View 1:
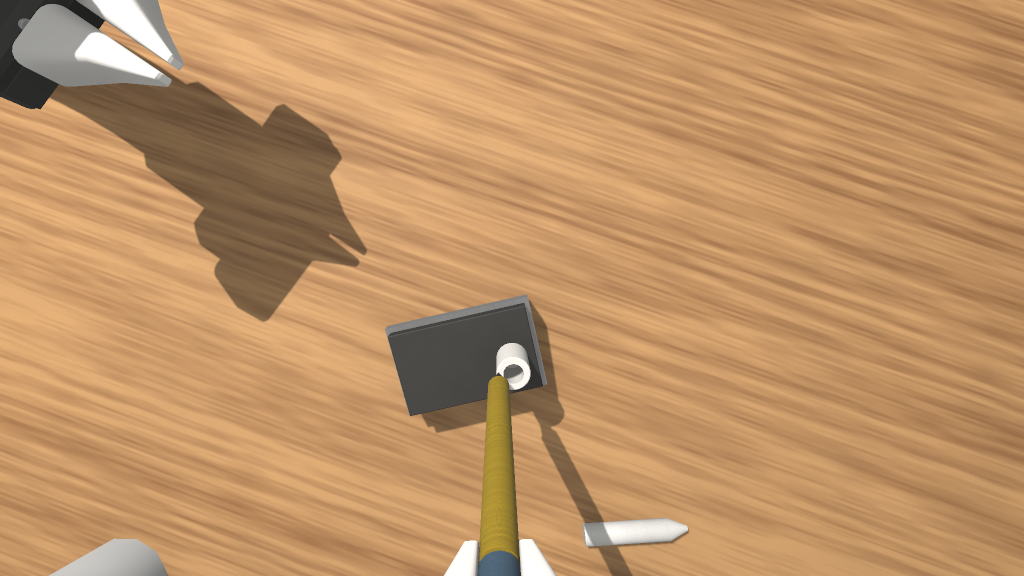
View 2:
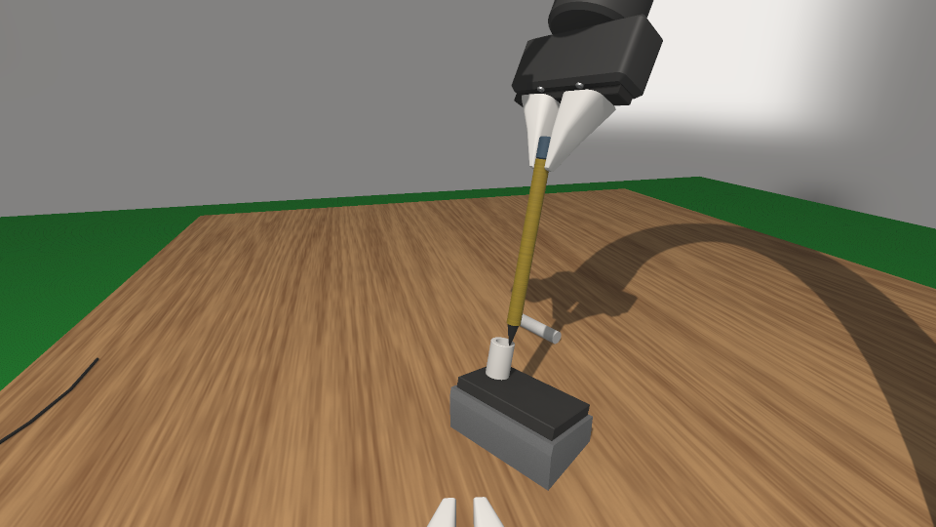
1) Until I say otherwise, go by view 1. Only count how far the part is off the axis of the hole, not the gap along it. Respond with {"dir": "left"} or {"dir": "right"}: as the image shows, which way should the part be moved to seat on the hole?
{"dir": "right"}
